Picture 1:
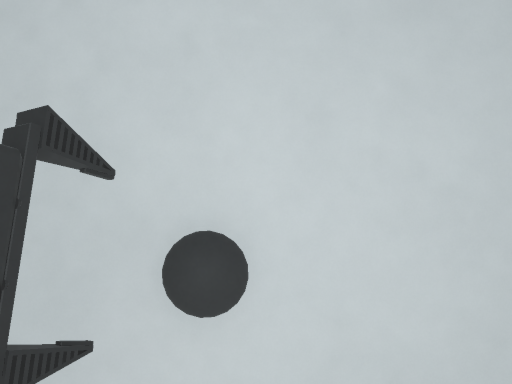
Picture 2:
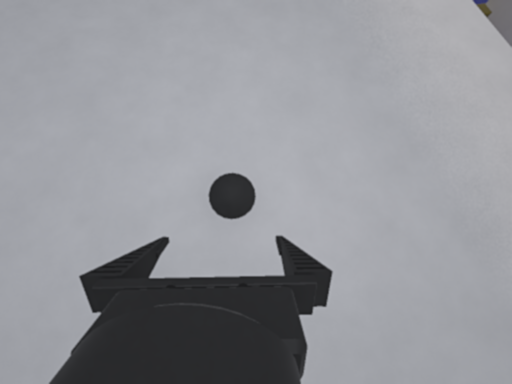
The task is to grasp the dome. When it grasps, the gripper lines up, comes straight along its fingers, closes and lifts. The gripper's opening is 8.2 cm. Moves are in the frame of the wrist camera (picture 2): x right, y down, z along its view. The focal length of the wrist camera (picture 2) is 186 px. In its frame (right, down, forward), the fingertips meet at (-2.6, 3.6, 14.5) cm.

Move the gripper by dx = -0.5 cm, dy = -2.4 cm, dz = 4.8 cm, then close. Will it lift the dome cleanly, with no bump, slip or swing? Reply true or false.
false

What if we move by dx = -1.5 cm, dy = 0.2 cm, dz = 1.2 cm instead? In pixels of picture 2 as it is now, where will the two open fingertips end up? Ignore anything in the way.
(158, 238) and (256, 237)

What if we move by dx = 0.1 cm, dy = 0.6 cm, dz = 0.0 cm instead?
(170, 247) and (276, 246)
